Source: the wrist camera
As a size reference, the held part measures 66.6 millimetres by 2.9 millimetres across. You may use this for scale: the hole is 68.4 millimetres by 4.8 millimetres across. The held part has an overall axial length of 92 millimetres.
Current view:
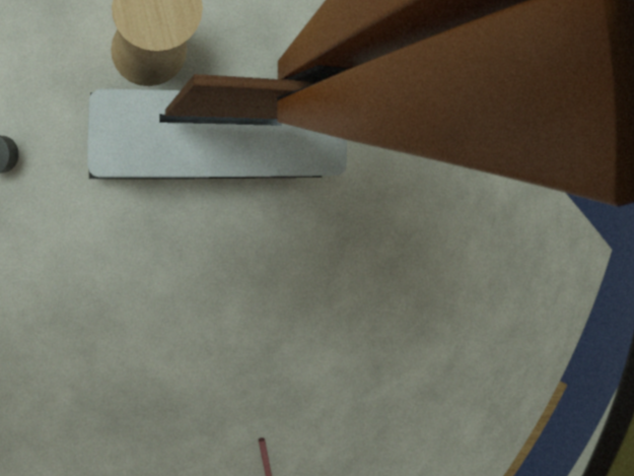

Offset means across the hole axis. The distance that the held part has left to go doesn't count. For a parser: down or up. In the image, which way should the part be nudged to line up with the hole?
down

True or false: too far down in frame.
False
